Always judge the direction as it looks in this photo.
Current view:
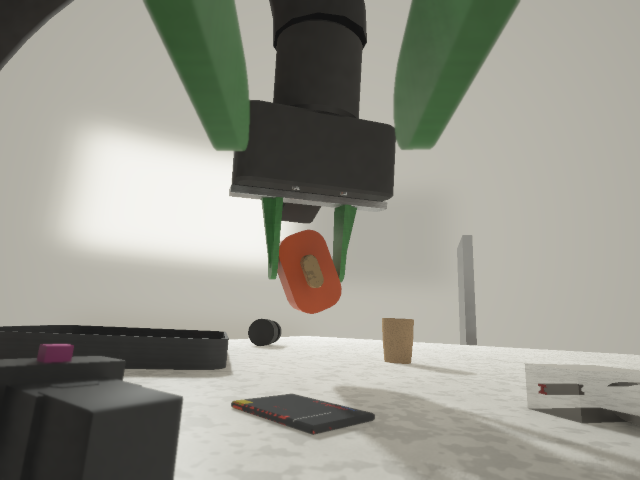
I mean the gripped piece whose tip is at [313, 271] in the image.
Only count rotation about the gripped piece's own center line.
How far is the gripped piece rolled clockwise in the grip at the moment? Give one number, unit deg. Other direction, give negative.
-23.4
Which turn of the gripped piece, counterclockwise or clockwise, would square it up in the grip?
clockwise
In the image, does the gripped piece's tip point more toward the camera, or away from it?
toward
